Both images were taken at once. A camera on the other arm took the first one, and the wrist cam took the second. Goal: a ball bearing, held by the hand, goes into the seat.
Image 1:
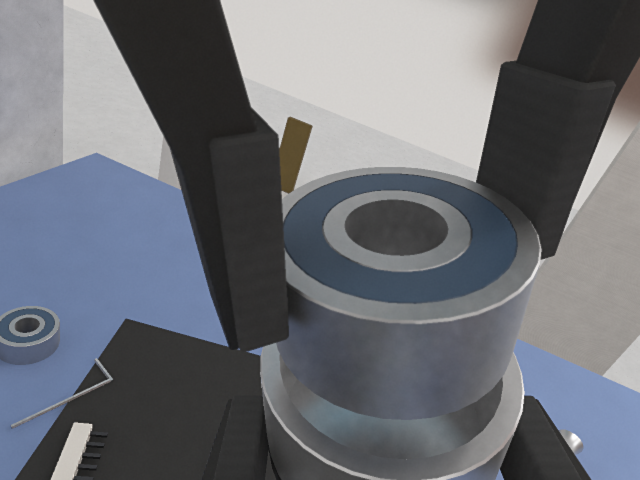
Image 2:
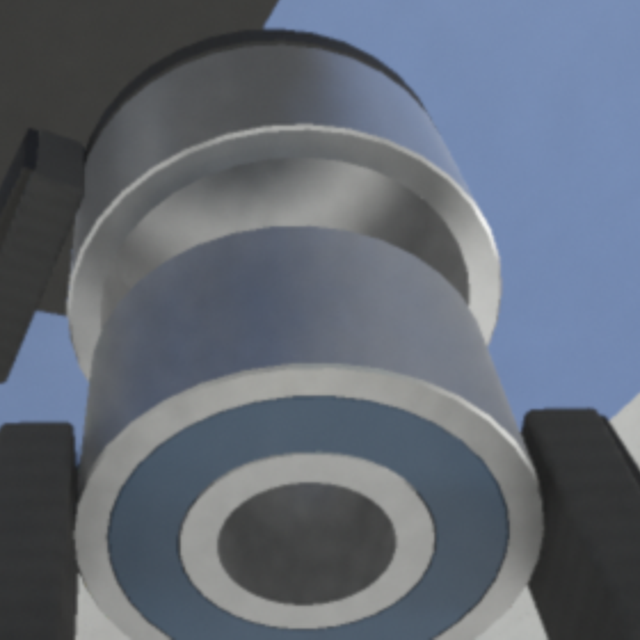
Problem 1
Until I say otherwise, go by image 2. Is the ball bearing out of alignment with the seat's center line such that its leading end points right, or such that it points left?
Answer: right
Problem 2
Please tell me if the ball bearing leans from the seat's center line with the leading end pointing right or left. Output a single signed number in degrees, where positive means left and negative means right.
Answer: -2
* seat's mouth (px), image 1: (388, 354)
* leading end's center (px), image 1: (389, 315)
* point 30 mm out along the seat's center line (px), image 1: (403, 234)
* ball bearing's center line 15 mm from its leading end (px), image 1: (393, 252)
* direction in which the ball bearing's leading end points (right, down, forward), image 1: [0.04, 0.82, 0.57]
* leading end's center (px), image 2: (287, 389)
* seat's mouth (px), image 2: (284, 316)
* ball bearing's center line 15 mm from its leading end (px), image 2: (300, 497)
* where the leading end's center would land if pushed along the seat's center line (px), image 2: (274, 320)
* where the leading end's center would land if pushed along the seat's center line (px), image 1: (384, 358)
